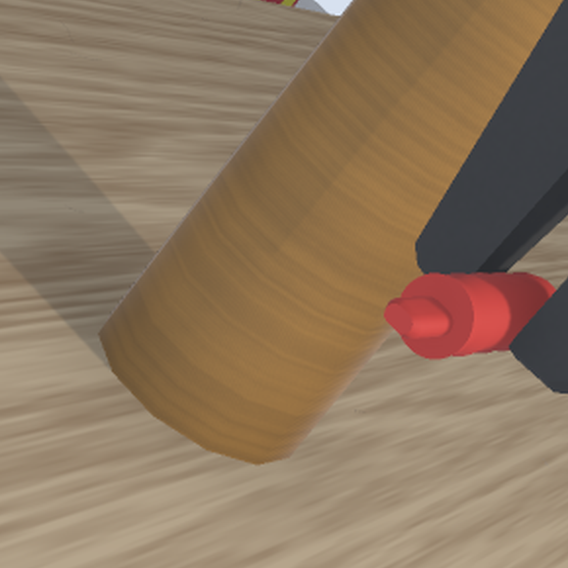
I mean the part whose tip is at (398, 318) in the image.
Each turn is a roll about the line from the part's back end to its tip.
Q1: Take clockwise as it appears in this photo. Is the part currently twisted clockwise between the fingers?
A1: yes
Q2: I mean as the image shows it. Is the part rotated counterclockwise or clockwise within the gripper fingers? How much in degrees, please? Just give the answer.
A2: clockwise, 4°
